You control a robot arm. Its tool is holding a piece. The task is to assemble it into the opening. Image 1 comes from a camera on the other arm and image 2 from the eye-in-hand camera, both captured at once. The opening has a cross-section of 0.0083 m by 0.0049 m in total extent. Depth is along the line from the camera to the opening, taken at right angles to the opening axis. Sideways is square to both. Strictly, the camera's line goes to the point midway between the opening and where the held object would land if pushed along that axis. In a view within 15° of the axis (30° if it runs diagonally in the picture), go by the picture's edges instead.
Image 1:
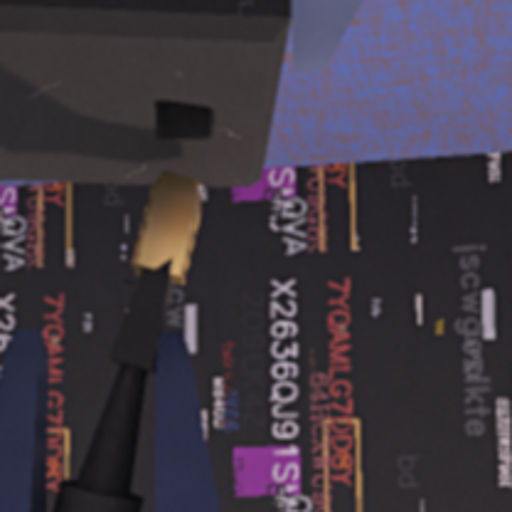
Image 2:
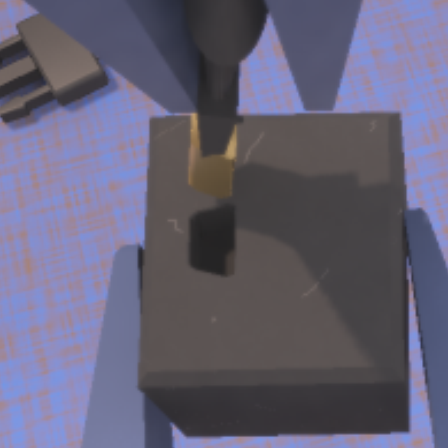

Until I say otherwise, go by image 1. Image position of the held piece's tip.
(182,181)

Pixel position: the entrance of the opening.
(183,122)

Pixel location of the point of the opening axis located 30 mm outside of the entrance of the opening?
(180,470)

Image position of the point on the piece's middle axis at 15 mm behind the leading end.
(140,342)

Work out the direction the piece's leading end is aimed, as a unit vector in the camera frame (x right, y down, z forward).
[0.24, -0.97, 0.06]

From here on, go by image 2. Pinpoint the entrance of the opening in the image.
(212,240)

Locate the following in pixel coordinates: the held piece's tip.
(209,175)

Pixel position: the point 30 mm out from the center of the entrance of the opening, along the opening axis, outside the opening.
(142,101)

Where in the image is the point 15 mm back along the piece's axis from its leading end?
(218,84)

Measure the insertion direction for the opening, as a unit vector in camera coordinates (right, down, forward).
[0.00, 0.25, 0.97]

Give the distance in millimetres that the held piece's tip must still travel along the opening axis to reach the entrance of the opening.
3 mm

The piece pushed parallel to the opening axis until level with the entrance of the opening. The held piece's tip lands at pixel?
(214,186)

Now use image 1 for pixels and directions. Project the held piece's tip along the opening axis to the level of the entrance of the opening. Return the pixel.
(182,152)

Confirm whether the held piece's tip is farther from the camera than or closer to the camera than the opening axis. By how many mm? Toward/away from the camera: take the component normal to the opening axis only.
6 mm farther

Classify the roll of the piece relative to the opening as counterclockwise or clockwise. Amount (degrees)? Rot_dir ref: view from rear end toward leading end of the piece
0.0 deg

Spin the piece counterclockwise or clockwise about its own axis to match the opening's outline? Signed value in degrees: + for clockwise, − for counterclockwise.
0.0

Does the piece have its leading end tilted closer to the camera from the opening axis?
yes

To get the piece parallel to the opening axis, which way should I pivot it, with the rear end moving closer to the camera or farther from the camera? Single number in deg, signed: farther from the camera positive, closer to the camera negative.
-9.9

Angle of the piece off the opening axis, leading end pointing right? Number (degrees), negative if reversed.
13.7

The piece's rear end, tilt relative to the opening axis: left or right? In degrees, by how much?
13.7 deg left

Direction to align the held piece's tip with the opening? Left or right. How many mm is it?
0 mm

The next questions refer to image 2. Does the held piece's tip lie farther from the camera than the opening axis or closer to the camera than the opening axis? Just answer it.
farther

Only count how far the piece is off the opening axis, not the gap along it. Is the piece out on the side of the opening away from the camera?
Yes
